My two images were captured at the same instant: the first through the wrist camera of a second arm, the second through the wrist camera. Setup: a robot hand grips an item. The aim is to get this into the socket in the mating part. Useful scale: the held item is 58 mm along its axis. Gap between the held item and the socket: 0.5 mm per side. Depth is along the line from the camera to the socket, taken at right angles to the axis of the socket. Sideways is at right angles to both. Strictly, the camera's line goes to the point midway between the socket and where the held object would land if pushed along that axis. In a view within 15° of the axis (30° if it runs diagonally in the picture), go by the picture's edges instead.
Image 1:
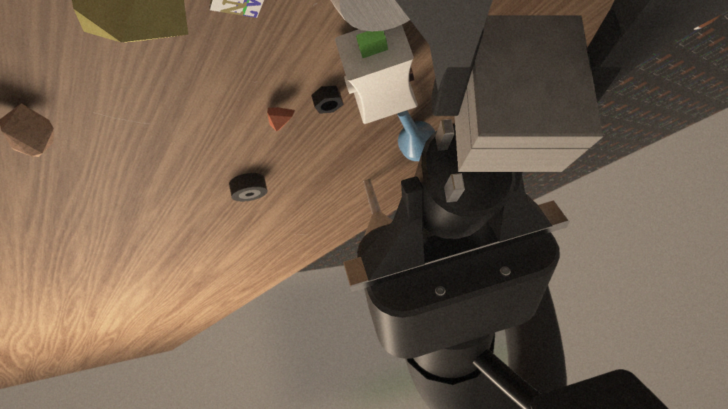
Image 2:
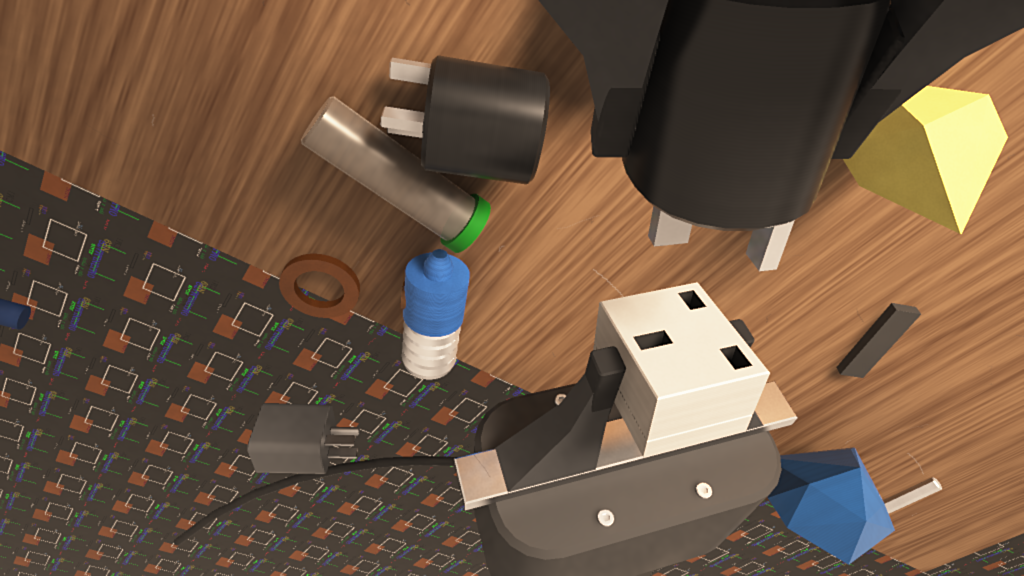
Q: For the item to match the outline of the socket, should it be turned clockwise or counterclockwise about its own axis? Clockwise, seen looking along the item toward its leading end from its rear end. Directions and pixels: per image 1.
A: Counterclockwise

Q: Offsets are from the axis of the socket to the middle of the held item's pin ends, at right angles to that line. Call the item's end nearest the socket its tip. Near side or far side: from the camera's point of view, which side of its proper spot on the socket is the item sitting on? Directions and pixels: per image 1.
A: Far side

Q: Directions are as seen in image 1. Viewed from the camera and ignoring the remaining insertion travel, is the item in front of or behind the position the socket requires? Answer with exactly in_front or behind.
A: behind

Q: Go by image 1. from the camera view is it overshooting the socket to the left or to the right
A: to the left

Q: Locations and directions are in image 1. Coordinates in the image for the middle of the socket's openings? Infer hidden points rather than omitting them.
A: (503, 118)

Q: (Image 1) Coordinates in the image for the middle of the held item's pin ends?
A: (478, 150)

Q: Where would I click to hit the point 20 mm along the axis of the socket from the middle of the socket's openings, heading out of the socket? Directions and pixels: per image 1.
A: (486, 146)

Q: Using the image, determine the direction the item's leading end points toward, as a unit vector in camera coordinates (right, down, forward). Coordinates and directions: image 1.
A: [0.00, -0.30, -0.96]

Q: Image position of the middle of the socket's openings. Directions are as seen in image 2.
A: (679, 334)

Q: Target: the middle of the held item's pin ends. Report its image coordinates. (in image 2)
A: (698, 237)

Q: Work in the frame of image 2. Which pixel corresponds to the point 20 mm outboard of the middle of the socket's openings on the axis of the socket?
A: (695, 274)

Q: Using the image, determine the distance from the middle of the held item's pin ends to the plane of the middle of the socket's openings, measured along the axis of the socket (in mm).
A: 28.9

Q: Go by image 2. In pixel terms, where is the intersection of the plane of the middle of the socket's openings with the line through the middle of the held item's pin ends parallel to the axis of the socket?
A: (676, 328)

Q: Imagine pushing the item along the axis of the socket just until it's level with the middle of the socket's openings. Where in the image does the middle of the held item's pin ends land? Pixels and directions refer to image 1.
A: (502, 111)
